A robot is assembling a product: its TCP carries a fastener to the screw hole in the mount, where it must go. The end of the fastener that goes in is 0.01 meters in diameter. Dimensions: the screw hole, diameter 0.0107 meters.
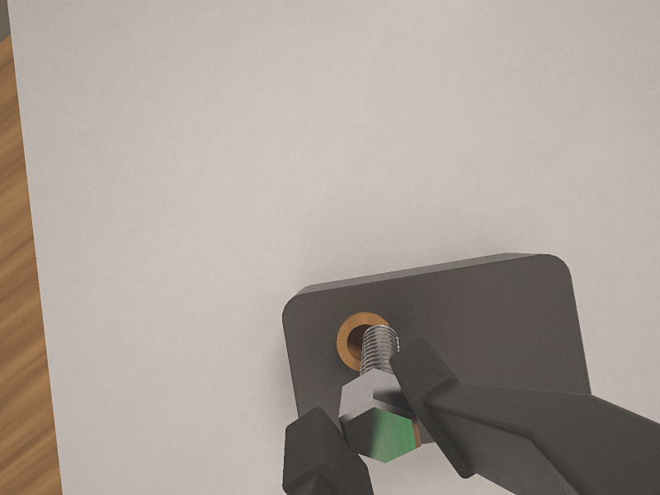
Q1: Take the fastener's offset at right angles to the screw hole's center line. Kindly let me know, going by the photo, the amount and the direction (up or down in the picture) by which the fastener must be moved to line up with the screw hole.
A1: Down, 2 mm
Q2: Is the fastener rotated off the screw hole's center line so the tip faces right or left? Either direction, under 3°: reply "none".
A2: right
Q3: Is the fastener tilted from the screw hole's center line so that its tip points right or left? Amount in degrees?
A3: right, 5°
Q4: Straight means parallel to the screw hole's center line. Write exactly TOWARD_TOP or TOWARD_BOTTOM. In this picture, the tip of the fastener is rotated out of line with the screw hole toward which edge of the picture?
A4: TOWARD_TOP
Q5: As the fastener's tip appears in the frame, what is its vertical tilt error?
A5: Tip tilted up
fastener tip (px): [380, 338]
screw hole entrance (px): [365, 343]
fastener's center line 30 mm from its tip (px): [379, 426]
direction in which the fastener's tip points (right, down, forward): [0.12, -0.40, 0.91]
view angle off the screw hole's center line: 14°
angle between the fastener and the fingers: 18°
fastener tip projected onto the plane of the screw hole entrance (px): [379, 336]
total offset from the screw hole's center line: 4 mm
